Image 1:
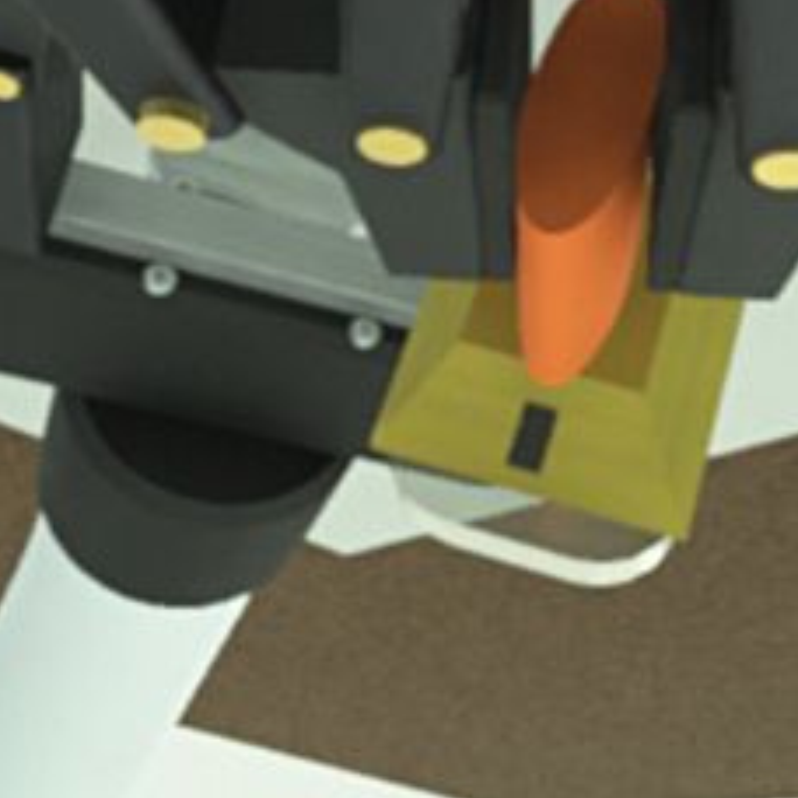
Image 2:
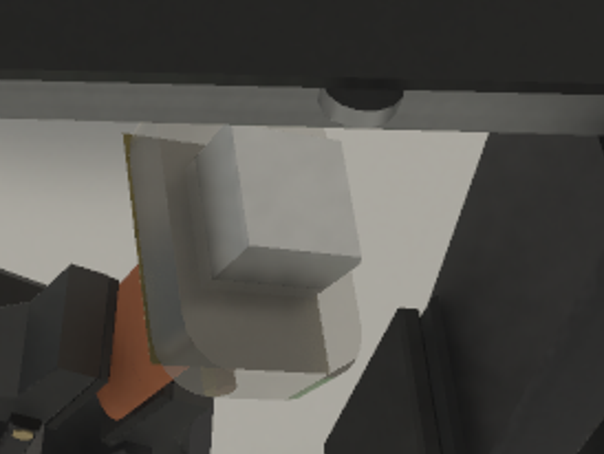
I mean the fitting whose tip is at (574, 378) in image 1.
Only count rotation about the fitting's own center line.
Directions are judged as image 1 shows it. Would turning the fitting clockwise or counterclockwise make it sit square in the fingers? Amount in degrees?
12° counterclockwise
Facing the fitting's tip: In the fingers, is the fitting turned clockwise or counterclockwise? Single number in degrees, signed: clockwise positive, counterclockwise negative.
-12
